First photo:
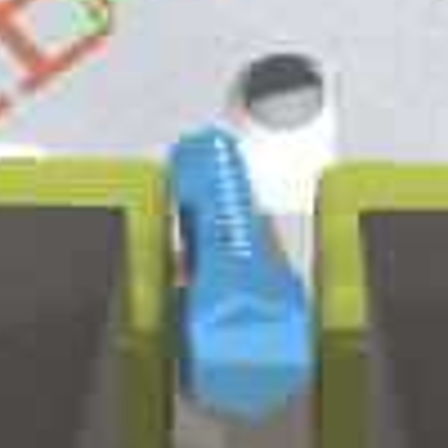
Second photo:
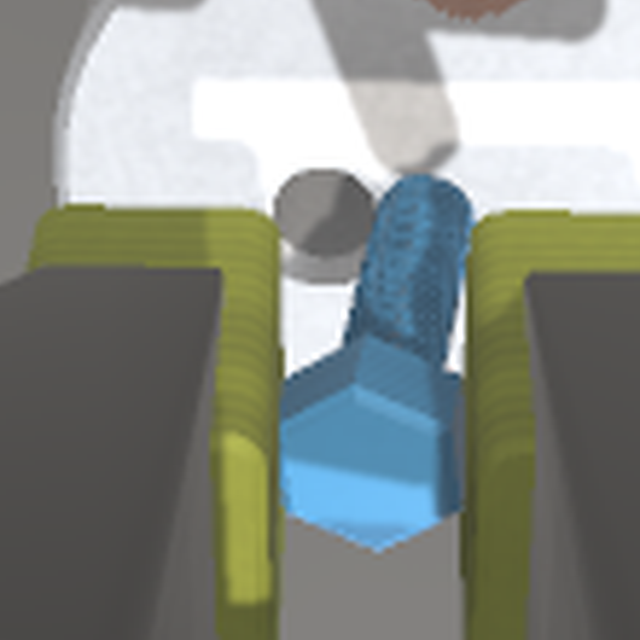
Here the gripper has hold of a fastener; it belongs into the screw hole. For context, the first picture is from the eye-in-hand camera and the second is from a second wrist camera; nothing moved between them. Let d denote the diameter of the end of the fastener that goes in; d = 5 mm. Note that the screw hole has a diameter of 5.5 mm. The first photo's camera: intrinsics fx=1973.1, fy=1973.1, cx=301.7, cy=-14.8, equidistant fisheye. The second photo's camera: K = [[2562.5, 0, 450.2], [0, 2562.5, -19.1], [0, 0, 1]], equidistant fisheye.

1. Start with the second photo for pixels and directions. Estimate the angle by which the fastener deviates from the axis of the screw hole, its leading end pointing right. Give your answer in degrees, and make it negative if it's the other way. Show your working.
Leading end at [426, 214]
20 mm back along its center line: [369, 454]
If it were straight, that would be at [411, 458]
The difference has a component of 41.2 px left
At about 23.25 px/mm, that's 41.2 / 23.25 = 1.8 mm
Its tail end leans asin(1.8 / 20) = 5° that way, so its leading end points right
Final answer: 5
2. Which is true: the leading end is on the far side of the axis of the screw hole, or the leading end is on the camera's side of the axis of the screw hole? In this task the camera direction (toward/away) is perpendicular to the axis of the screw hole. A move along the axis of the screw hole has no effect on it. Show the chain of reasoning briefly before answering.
The second photo: leading end at [426, 214], screw hole at [323, 224]
The first photo: leading end at [204, 159], screw hole at [285, 104]
Let g be the gap along the axis, d the offset away from the second photo's camera, and s the offset to the right in the second photo
s ≈ 5.1 mm
In the second photo it looks -1.1 mm out along the axis: 0.53 g + 0.85 d - 0.03 s = -1.1
In the first photo it looks 2.9 mm out along the axis: 0.5 g - 0.85 d - 0.17 s = 2.9
Solving: g = 2.7 mm, d = -2.8 mm
Final answer: camera's side
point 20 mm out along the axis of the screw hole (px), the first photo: [305, 281]
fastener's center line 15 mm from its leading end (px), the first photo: [233, 293]
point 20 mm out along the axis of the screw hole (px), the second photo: [292, 460]
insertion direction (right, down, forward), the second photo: [0.03, -0.44, 0.90]
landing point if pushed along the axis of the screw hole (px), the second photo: [428, 187]
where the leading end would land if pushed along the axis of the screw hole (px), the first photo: [203, 137]
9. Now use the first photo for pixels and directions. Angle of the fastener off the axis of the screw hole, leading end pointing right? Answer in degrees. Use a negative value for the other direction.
-5
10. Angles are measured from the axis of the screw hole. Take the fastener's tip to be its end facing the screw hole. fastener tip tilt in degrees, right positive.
-5
